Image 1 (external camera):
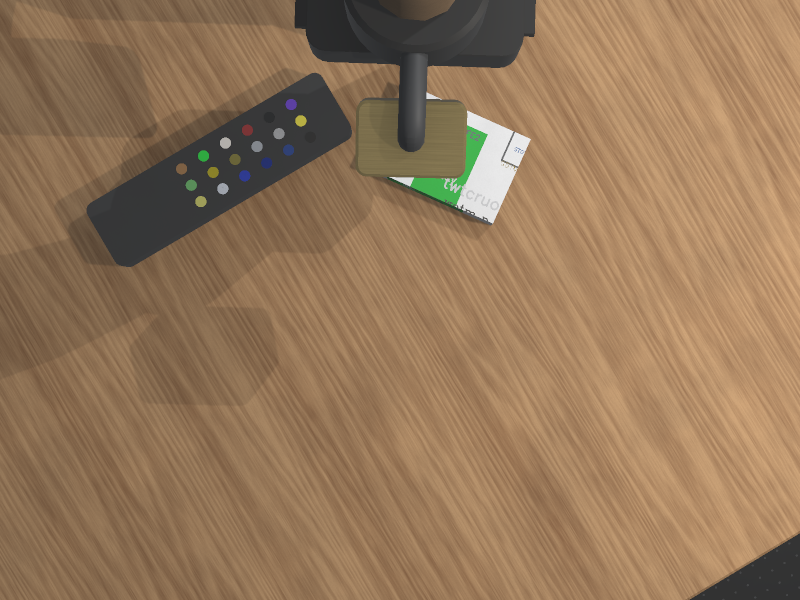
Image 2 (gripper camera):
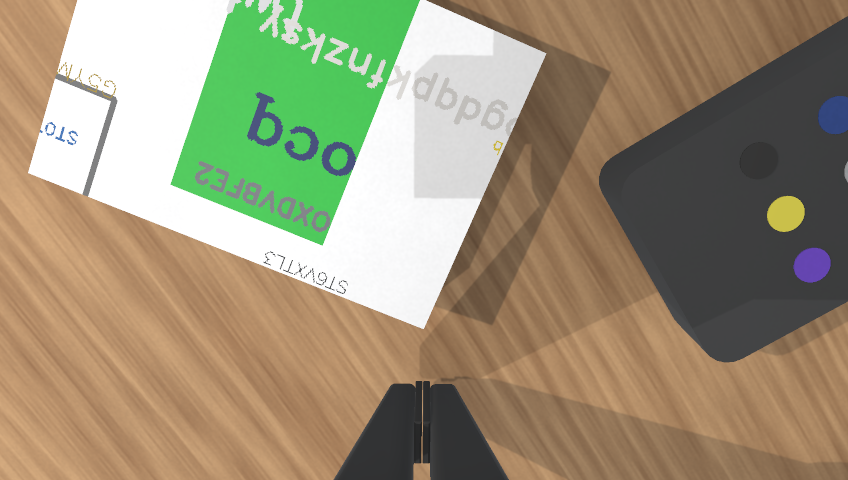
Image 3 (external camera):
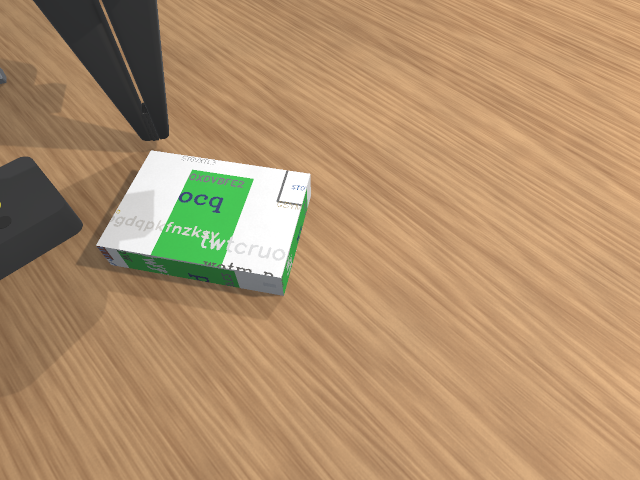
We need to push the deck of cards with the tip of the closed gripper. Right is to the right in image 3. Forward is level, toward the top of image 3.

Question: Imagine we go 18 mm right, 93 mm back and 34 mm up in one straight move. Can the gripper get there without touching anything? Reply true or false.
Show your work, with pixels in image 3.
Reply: Path of the gripper's tip: [156, 135] to [121, 243]
Height above the table: 9 mm to 43 mm
After 16 mm, a finger hits the deck of cards at [151, 151].
Answer: false
